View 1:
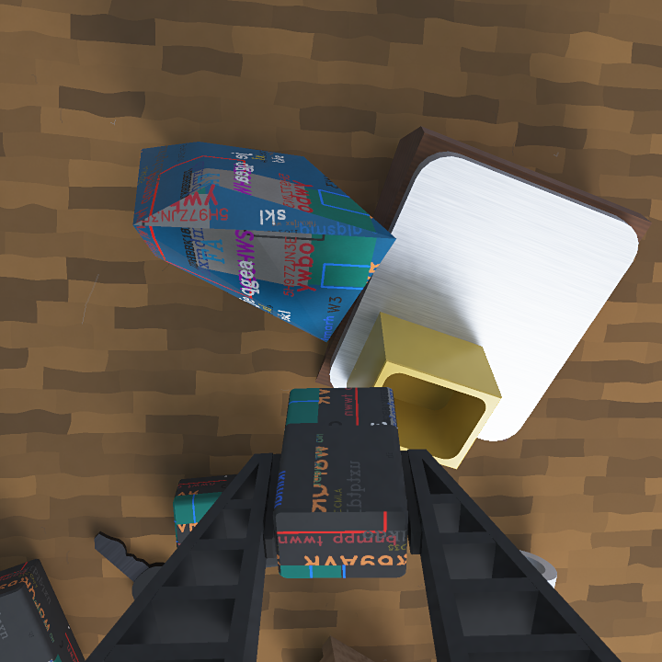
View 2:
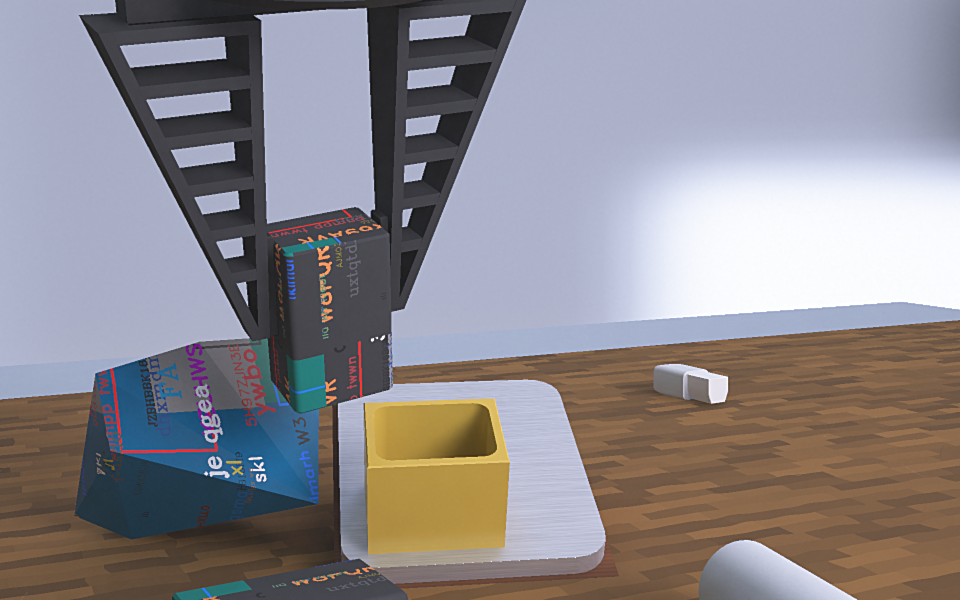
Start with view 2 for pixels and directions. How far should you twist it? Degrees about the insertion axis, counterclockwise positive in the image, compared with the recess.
-22

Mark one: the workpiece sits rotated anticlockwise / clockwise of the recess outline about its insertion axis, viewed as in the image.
anticlockwise

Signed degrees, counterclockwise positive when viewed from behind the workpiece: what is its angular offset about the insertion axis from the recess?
+22

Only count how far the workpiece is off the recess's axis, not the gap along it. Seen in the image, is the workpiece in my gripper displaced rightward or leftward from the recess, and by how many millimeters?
Leftward, 29.2 mm
